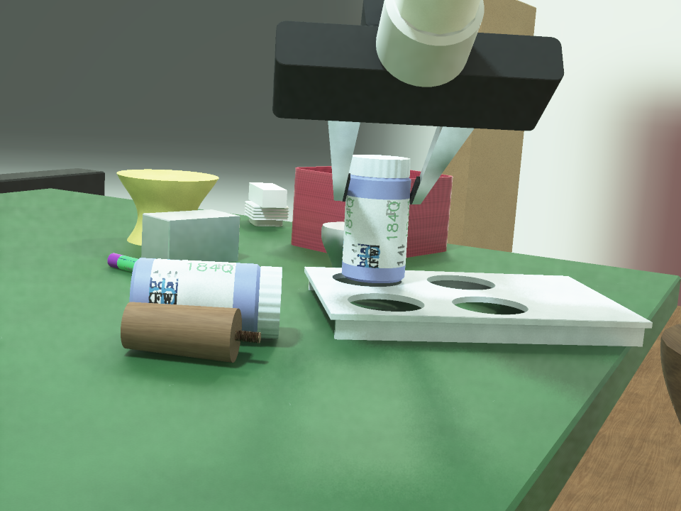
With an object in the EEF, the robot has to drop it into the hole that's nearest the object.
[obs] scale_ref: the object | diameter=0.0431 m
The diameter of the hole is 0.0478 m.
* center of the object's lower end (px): (372, 277)
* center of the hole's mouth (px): (366, 279)
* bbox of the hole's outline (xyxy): [332, 271, 401, 286]
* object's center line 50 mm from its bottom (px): (377, 204)
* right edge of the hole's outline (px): (401, 281)
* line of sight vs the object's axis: 79°
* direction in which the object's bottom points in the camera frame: [-0.05, 0.98, 0.17]
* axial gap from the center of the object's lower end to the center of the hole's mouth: 1.7 mm
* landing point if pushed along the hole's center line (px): (372, 279)
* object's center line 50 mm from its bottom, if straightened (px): (378, 204)
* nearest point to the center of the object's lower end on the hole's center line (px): (367, 276)

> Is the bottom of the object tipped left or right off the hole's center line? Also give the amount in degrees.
right, 1°

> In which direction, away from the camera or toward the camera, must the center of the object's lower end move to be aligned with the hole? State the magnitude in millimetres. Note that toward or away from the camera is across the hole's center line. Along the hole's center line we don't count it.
Can't tell exactly from this view: somewhere between 2.0 mm toward and 13.0 mm away. I'd look again from closer, or from another side.

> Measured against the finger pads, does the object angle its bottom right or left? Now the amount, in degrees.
0°
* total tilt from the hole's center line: 1°
